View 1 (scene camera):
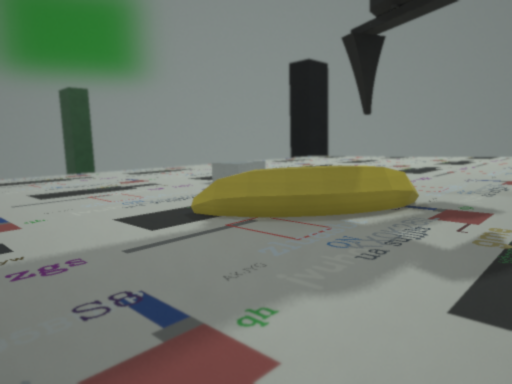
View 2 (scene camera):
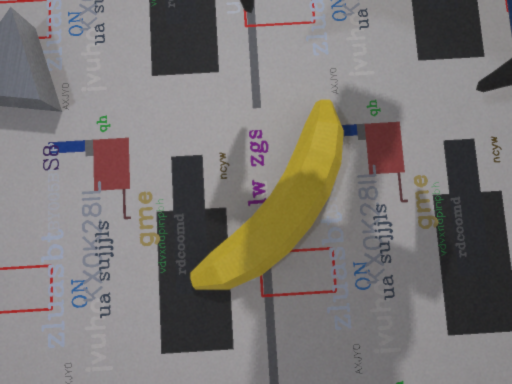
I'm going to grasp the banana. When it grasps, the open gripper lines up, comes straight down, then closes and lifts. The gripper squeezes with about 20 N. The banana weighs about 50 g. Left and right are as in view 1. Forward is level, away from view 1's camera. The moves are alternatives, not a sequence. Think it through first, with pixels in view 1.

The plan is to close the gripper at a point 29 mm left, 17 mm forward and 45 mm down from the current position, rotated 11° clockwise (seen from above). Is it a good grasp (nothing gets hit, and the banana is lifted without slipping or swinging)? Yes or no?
Open fingertips: (334, 175) and (417, 190)
Their height above the table: 12 mm
Way in: clear.
The fingers overlap it by 10 mm from their tips.
They meet a corner or a slope.
That's too steep for friction to hold.
Answer: No

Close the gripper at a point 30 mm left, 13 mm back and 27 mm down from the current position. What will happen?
Open fingertips: (330, 154) and (466, 158)
Their height above the table: 29 mm
Way in: clear.
Between the pads: nothing. They close 6 mm short of it.
Answer: The fingers miss it, and close on air.

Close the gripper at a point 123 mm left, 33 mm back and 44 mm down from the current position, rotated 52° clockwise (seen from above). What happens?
Open fingertips: (138, 213) and (262, 184)
Their height above the table: 12 mm
Way in: clear.
The fingers overlap it by 9 mm from their tips.
They meet a corner or a slope.
That's too steep for friction to hold.
Answer: It slips out of the fingers as they lift.
